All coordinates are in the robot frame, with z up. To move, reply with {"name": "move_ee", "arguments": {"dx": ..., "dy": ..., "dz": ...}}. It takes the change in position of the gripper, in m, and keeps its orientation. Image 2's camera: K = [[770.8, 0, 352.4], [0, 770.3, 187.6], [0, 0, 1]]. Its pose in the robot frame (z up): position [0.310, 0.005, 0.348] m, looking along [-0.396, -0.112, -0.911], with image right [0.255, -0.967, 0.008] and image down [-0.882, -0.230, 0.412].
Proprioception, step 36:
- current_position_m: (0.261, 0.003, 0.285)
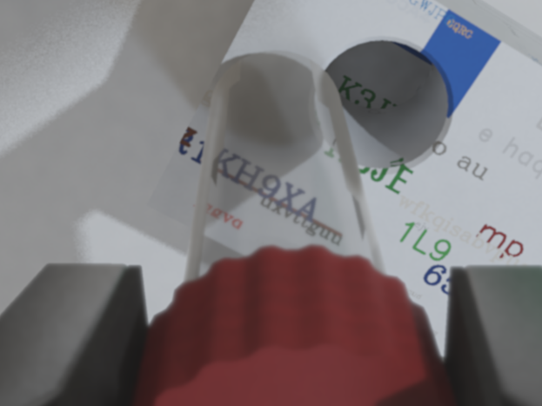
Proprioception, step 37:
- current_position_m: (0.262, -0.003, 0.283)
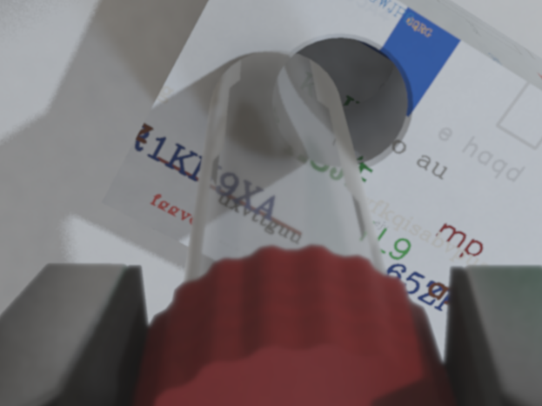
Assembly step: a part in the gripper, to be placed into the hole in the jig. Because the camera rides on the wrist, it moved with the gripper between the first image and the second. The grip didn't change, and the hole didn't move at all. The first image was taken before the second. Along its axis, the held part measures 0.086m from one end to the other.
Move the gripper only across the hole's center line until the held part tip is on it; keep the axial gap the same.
{"name": "move_ee", "arguments": {"dx": 0.004, "dy": -0.011, "dz": 0.000}}
